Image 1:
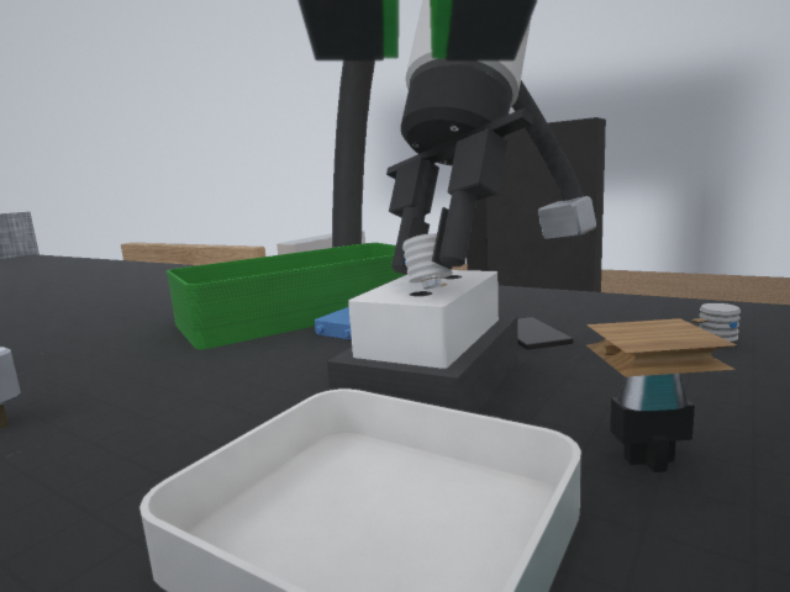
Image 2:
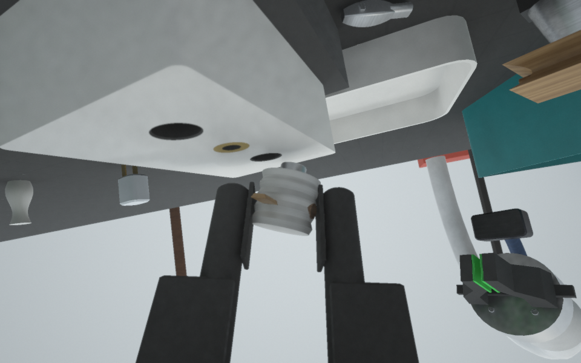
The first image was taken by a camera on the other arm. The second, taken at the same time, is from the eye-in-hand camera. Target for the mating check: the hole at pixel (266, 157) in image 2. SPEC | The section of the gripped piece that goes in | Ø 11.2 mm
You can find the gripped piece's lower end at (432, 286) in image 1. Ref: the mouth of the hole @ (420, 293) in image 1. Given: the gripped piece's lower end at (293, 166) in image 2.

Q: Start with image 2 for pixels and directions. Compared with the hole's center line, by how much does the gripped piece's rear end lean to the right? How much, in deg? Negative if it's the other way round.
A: -21
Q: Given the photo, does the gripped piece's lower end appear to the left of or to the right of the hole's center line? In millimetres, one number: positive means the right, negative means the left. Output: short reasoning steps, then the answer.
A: Leading end at (293, 166), hole at (266, 157)
Gap along the axis ≈ 5.6 mm
Pushed straight in, it lands at (291, 153)
Its miss has a component of 26.0 px to the right
Scale that way ≈ 2.33 px/mm
Offset = 26.0 / 2.33 = 11.2 mm
Answer: 11.2
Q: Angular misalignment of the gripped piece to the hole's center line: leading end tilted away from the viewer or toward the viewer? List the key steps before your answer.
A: If it were straight, the gripped piece would be seen about 79° from end-on
It's seen about 72° from end-on
Its rear end leans 79 - 72 = 7° toward the viewer, so its leading end points away from the viewer
Answer: Away
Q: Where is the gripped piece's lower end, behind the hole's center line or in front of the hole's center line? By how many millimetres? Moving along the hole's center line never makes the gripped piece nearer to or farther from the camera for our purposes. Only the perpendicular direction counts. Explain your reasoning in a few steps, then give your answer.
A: Image 2: leading end at (293, 166), hole at (266, 157)
Image 1: leading end at (432, 286), hole at (420, 293)
Let g be the gap along the axis, d the offset away from image 2's camera, and s the offset to the right in image 2
s ≈ 11.2 mm
In image 2 it looks 5.5 mm out along the axis: 0.97 g + 0.23 d - 0.01 s = 5.5
In image 1 it looks 6.9 mm across the axis (right is positive): -0.76 d + 0.65 s = 6.9
Solving: g = 5.7 mm, d = 0.5 mm
Answer: 0.5 mm behind
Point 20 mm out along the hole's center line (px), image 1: (419, 259)
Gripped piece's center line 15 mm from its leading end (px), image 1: (427, 261)
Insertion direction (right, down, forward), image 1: [0.06, 0.97, 0.22]
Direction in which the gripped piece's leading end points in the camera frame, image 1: [0.18, 0.97, -0.14]
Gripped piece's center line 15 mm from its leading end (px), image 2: (286, 200)
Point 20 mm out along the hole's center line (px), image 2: (273, 203)
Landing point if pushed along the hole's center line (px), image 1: (433, 296)
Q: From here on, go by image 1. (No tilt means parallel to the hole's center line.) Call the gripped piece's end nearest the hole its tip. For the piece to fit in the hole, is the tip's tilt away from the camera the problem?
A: No
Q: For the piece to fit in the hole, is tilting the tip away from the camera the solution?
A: Yes
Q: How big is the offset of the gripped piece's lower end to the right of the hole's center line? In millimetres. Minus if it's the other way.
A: 7.0
